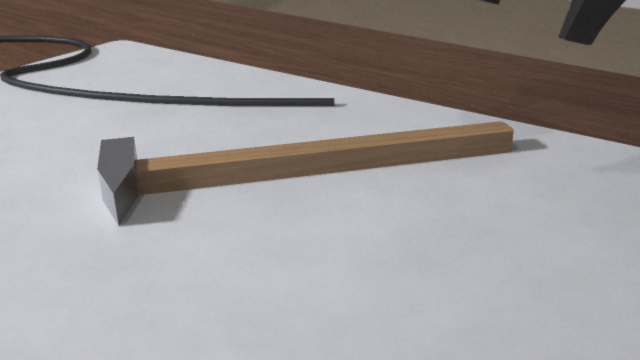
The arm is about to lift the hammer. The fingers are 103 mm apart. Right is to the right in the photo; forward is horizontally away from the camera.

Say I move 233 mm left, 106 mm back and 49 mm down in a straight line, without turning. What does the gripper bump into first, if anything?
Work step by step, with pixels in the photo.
Path of the gripper's tip: [524, 19] to [102, 173]
Height above the table: 88 mm to 39 mm
Nothing is in the way.
Answer: Nothing
